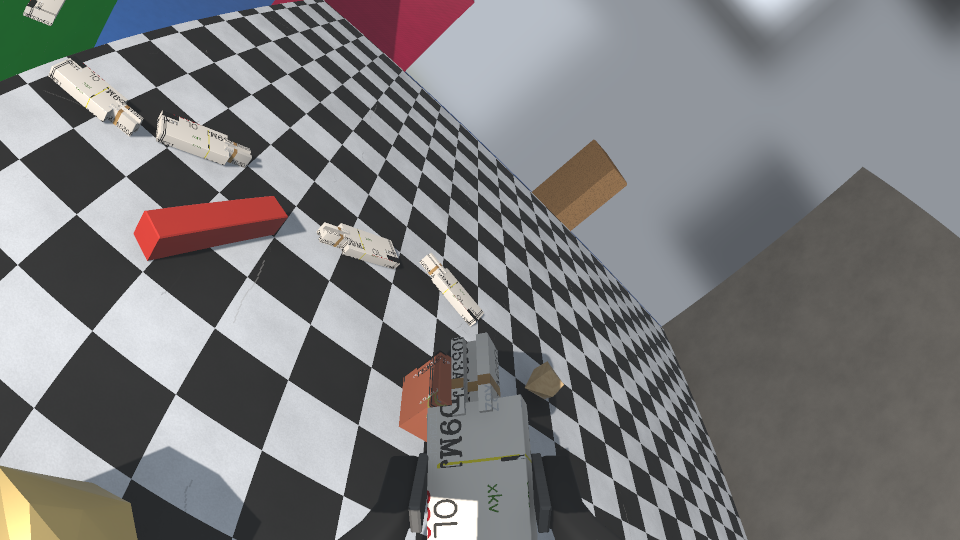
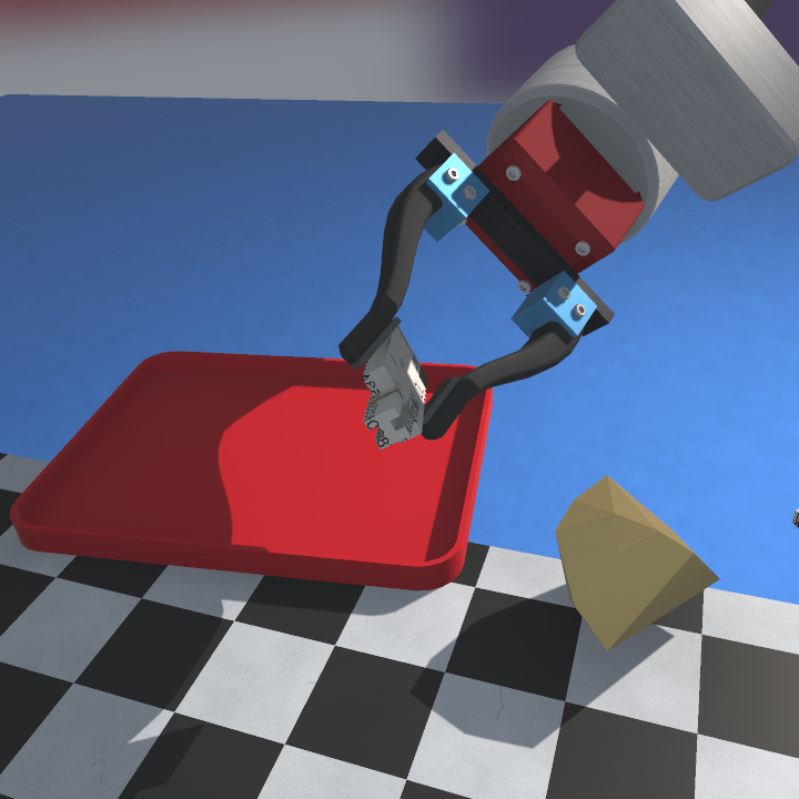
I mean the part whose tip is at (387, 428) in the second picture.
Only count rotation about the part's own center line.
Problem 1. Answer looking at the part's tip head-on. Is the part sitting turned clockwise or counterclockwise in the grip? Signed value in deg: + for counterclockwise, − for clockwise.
-16.6

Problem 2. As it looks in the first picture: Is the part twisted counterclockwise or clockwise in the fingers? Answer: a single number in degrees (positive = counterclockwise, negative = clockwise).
16.6

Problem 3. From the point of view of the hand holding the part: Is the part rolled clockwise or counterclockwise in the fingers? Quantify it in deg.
Counterclockwise, 16.6°
